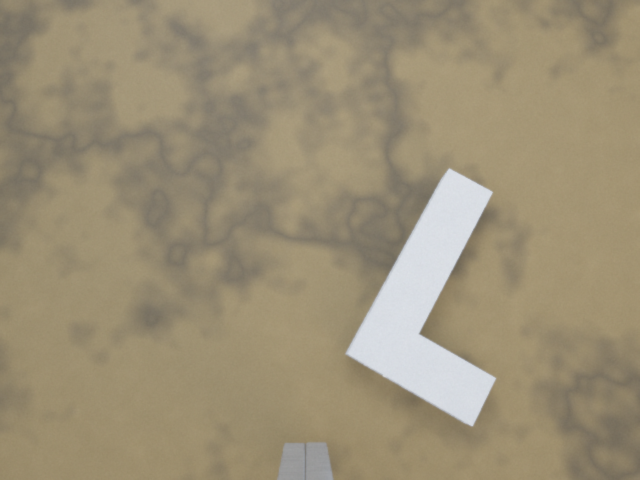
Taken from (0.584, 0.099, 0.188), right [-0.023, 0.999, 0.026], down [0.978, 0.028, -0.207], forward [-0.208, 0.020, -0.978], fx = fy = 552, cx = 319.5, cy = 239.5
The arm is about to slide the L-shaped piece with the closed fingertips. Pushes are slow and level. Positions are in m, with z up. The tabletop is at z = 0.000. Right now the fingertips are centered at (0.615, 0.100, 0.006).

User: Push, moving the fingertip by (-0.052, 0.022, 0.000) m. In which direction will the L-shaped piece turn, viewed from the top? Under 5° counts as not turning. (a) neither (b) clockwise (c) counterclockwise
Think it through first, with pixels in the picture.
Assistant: The push goes from (305, 460) to (377, 295).
In the picture, it goes mostly up.
The center of mass is at (425, 301).
The push's line passes left of the center of mass.
Pushing up, left of the center of mass, turns it clockwise.
Answer: b
